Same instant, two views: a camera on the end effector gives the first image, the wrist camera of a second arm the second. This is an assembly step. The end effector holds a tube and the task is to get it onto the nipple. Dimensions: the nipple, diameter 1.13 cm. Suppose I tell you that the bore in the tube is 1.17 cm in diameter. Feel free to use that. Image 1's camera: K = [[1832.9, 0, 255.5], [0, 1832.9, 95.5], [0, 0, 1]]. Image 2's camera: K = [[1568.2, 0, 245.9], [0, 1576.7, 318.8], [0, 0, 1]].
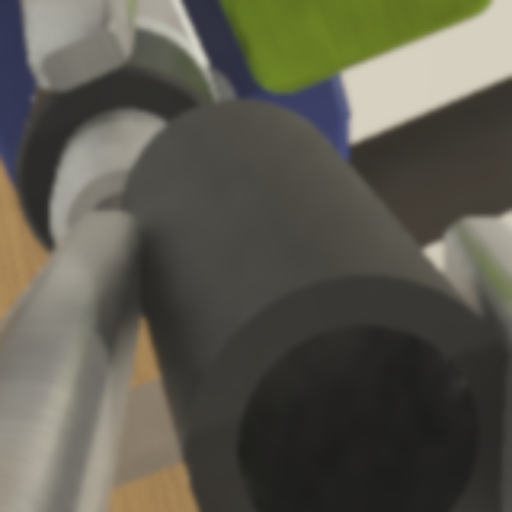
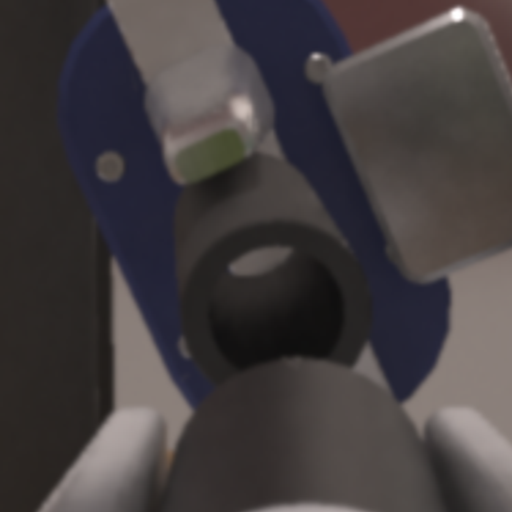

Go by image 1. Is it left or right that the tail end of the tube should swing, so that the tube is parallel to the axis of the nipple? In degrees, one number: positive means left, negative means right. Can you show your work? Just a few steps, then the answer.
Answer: Leading end at [236, 212]
30 mm back along its center line: [308, 347]
If it were straight, that would be at [269, 320]
The difference has a component of 38.6 px right
At about 18.16 px/mm, that's 38.6 / 18.16 = 2.1 mm
Its tail end leans asin(2.1 / 30) = 4° that way, so its leading end points left
Final answer: 4
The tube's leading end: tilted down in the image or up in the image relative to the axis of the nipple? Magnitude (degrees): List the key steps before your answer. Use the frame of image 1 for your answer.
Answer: Leading end at [236, 212]
30 mm back along its center line: [308, 347]
If it were straight, that would be at [269, 320]
The difference has a component of 28.0 px down in the image
At about 17.74 px/mm, that's 28.0 / 17.74 = 1.6 mm
Its tail end leans asin(1.6 / 30) = 3° that way, so its leading end points up in the image
Final answer: Up, 3 degrees
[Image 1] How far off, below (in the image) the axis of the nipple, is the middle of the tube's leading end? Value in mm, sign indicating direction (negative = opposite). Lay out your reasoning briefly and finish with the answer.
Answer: Leading end at [236, 212], nipple at [126, 230]
Gap along the axis ≈ 2.3 mm
Pushed straight on, it lands at [234, 206]
Its miss has a component of 22.3 px up in the image
Scale that way ≈ 13.63 px/mm
Offset = 22.3 / 13.63 = 1.6 mm
Final answer: -1.6
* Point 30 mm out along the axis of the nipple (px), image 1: [126, 341]
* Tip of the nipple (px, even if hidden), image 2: [296, 410]
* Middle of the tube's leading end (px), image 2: [277, 314]
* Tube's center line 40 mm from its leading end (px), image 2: [249, 231]
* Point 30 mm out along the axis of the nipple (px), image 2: [293, 339]
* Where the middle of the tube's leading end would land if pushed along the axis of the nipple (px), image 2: [276, 319]
